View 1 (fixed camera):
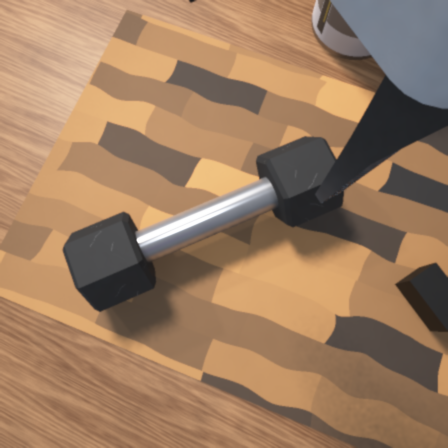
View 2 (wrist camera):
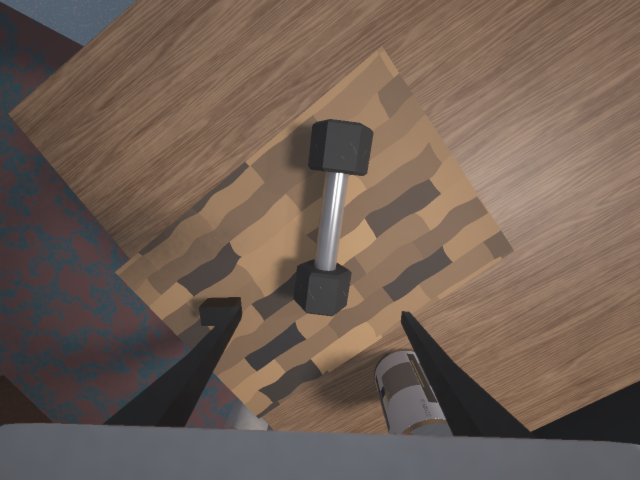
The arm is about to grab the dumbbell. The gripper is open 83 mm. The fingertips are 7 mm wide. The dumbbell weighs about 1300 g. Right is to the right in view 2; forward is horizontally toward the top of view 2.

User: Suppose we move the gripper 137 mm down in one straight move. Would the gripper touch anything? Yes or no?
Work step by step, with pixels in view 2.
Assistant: Path of the gripper's tip: (321, 314) to (322, 247)
Height above the table: 183 mm to 46 mm
Nothing is in the way.
Answer: No

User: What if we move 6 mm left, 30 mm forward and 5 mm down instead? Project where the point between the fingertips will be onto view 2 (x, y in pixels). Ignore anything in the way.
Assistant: (308, 256)

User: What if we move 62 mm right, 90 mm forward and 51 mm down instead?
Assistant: (422, 143)

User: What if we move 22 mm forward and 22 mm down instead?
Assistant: (321, 261)

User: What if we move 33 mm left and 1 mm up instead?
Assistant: (257, 314)

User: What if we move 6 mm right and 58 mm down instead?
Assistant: (330, 275)

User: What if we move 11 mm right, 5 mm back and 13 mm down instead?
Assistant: (340, 311)

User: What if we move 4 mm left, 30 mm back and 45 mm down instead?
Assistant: (315, 321)

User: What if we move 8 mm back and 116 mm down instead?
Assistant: (322, 261)
